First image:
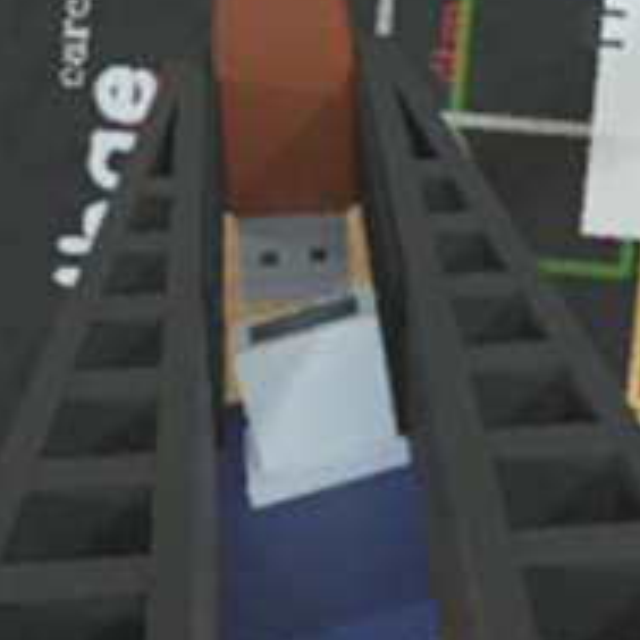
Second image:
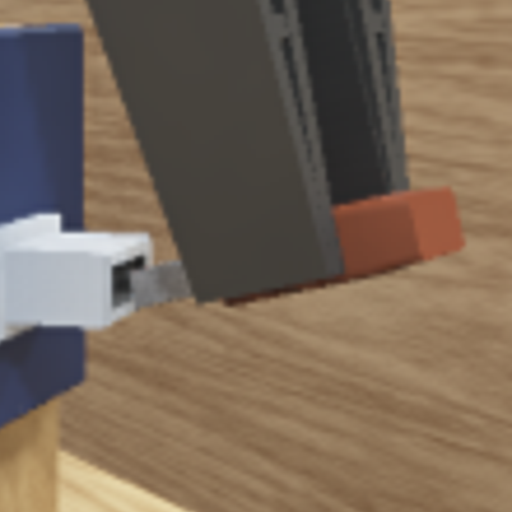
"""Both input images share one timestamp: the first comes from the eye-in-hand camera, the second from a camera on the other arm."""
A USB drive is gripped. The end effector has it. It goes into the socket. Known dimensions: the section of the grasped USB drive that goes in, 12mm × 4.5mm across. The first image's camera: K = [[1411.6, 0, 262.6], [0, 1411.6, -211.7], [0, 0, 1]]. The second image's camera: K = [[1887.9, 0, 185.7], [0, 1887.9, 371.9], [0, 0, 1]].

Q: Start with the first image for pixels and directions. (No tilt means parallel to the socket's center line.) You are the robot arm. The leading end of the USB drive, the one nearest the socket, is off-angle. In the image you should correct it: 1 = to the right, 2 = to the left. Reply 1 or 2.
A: 1
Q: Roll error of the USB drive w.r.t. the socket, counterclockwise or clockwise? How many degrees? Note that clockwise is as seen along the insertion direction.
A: clockwise, 2°
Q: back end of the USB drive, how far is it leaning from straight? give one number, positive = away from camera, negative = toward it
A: -16°
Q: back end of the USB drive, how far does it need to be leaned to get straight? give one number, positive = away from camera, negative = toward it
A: +16°
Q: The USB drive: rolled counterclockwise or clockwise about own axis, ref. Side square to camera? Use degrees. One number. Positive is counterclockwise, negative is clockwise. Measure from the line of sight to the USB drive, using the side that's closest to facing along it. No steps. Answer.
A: +1
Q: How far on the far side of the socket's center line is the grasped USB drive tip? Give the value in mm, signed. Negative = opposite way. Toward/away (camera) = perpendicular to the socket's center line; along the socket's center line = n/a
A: +0.2
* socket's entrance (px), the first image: (303, 319)
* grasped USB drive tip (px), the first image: (294, 287)
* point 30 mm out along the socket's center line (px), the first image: (226, 62)
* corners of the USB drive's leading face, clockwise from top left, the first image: (240, 278), (347, 271), (351, 297), (241, 304)
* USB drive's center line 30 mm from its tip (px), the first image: (281, 44)
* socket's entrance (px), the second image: (129, 280)
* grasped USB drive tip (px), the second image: (157, 284)
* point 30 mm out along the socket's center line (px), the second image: (372, 292)
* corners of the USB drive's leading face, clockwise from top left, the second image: (126, 272), (179, 259), (187, 295), (135, 309)
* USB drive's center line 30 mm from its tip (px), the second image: (378, 236)
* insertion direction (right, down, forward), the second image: [-0.95, -0.06, 0.30]
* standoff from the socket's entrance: 3.7 mm
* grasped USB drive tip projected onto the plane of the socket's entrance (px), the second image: (129, 282)
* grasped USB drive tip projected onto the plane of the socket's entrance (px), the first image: (304, 318)
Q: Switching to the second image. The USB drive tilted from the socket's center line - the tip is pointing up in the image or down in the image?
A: down
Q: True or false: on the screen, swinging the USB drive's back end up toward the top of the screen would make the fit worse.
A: True
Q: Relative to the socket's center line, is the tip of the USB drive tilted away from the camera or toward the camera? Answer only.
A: away
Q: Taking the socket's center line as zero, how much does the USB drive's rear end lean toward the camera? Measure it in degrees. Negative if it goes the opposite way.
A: +15
